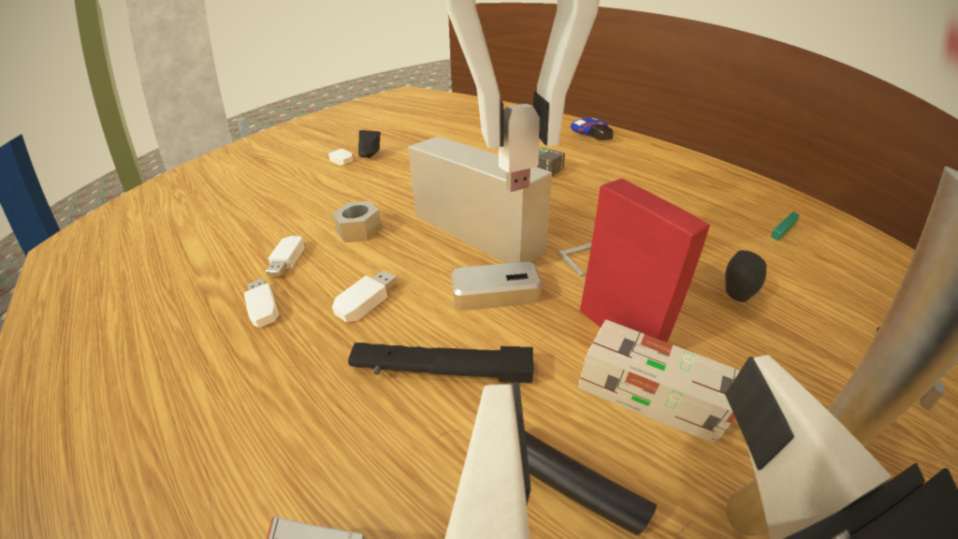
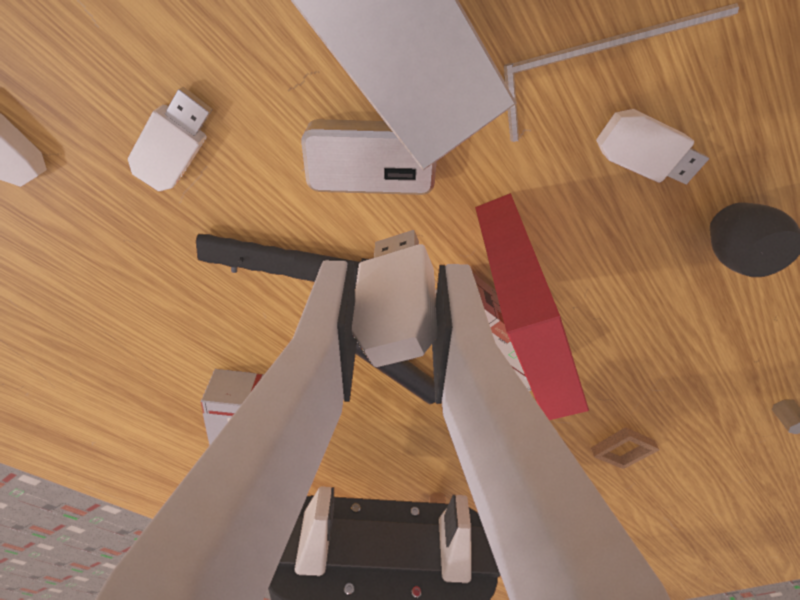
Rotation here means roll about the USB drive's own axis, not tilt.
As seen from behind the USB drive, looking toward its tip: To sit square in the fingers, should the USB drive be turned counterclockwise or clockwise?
clockwise
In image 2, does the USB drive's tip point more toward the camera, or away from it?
away
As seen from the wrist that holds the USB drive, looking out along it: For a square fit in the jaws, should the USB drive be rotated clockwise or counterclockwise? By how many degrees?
clockwise, 22°
